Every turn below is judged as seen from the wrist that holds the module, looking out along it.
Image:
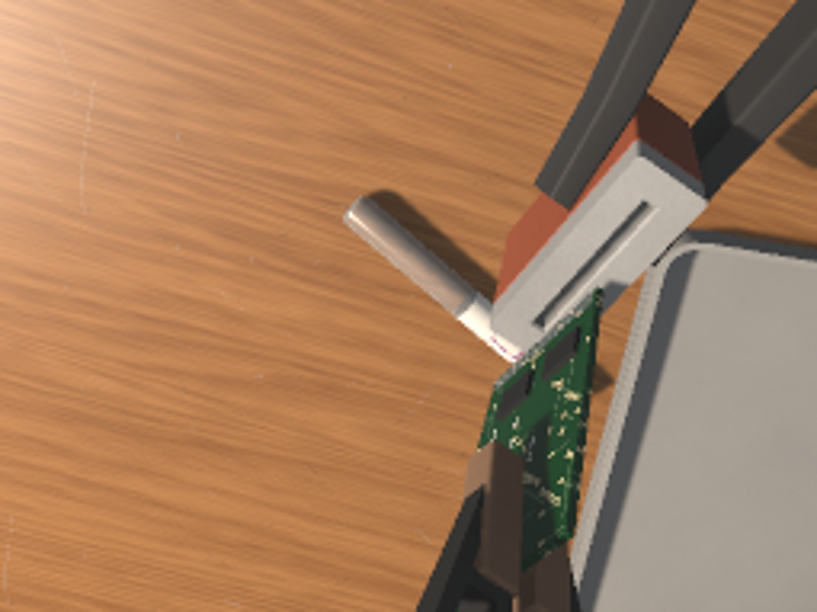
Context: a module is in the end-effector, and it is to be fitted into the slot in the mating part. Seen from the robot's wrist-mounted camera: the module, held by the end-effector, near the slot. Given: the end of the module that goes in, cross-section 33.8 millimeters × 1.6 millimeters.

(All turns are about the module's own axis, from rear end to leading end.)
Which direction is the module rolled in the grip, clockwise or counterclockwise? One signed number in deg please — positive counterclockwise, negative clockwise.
6
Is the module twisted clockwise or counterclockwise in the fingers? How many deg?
6° counterclockwise
